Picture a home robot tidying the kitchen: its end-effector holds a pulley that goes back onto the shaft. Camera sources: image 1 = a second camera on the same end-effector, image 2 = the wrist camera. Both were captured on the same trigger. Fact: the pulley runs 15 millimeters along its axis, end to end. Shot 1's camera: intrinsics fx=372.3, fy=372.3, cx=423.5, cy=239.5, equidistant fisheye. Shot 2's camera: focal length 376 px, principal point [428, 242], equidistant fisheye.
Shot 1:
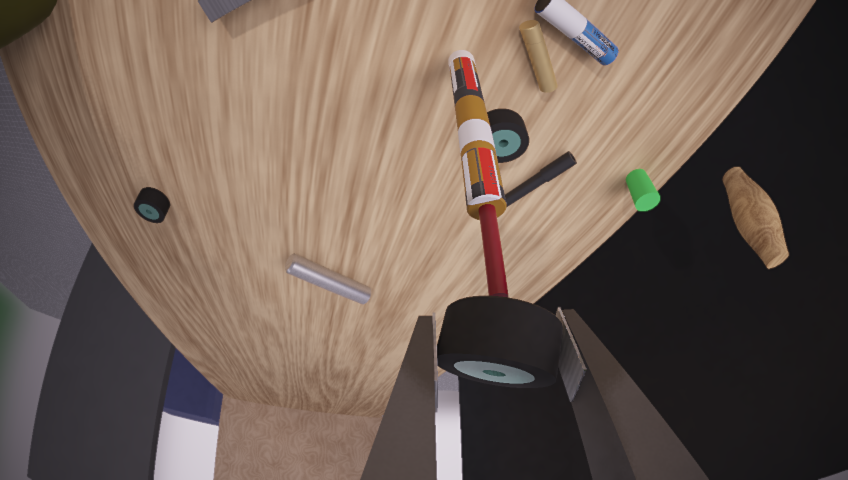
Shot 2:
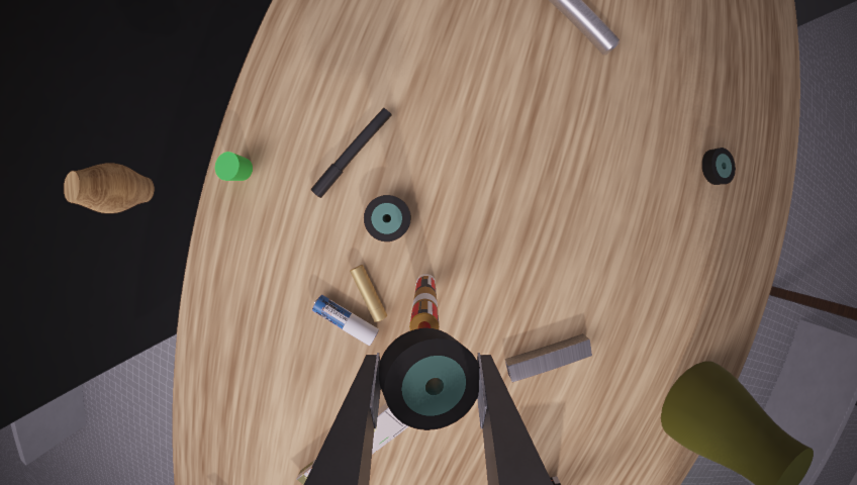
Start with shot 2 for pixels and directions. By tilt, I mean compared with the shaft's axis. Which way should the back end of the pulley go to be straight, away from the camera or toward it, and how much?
Away from the camera, 4 degrees.
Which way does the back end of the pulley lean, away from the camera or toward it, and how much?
Toward the camera, 4 degrees.
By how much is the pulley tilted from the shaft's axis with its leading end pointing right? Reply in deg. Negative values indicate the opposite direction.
-15
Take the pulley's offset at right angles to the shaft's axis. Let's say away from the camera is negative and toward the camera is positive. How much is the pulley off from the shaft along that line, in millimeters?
-3 mm
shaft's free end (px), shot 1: [498, 297]
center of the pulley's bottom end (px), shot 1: [504, 320]
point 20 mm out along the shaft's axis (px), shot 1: [505, 364]
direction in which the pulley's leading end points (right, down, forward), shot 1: [0.25, -0.83, 0.50]
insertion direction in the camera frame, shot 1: [-0.01, -0.82, 0.58]
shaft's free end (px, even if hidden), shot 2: [423, 354]
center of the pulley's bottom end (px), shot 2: [422, 370]
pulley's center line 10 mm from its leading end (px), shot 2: [430, 381]
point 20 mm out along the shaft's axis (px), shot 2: [422, 376]
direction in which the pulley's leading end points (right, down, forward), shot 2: [-0.26, -0.02, 0.97]
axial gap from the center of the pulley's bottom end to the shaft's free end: 8 mm
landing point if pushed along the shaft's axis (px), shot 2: [423, 361]
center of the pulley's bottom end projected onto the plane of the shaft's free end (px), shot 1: [500, 292]
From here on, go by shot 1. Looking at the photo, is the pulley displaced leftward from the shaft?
No
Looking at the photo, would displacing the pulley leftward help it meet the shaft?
Yes
